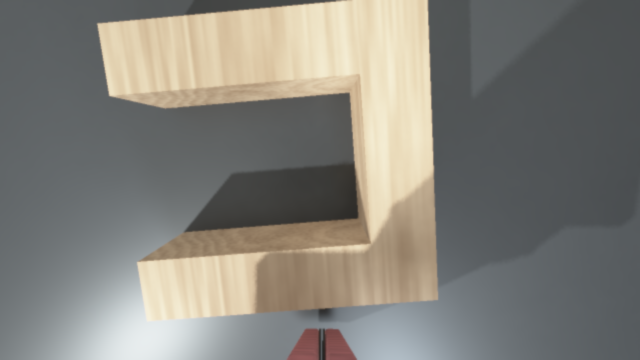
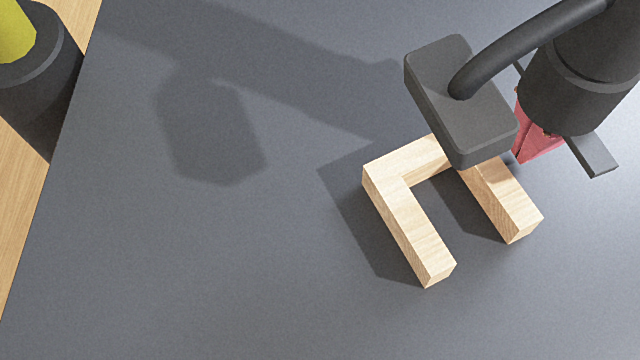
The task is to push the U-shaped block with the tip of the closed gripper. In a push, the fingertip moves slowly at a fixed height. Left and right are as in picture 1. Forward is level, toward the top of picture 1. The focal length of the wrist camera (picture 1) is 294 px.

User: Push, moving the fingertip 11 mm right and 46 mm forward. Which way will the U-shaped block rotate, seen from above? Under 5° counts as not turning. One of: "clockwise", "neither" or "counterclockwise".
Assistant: counterclockwise

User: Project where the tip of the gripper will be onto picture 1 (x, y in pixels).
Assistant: (352, 220)

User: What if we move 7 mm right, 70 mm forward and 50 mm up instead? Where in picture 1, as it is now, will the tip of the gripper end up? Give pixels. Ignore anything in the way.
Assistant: (358, 163)
